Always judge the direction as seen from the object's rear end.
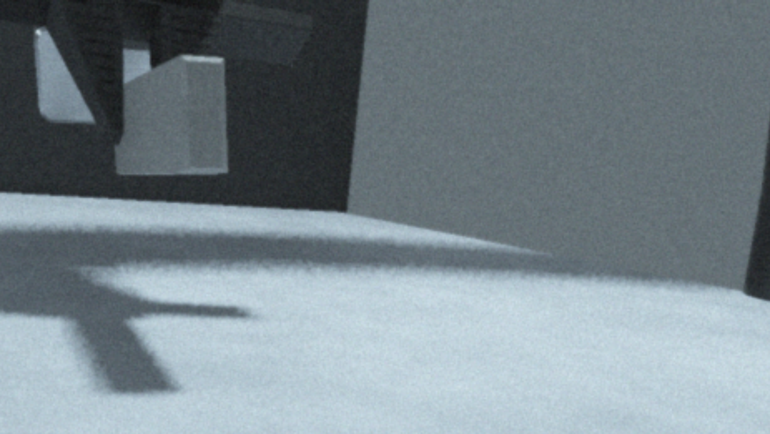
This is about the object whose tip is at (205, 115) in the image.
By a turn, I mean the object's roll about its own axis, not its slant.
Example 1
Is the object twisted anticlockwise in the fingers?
No
